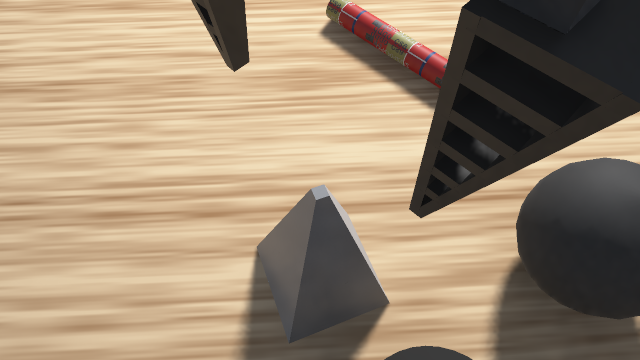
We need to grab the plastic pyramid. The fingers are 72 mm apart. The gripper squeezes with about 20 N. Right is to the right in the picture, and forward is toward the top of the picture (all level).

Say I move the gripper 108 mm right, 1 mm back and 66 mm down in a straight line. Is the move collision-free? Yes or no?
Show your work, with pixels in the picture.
Path of the gripper's tip: (320, 127) to (575, 225)
Height above the table: 94 mm to 28 mm
After 81 mm, a finger hits the ball at (604, 259).
Answer: No
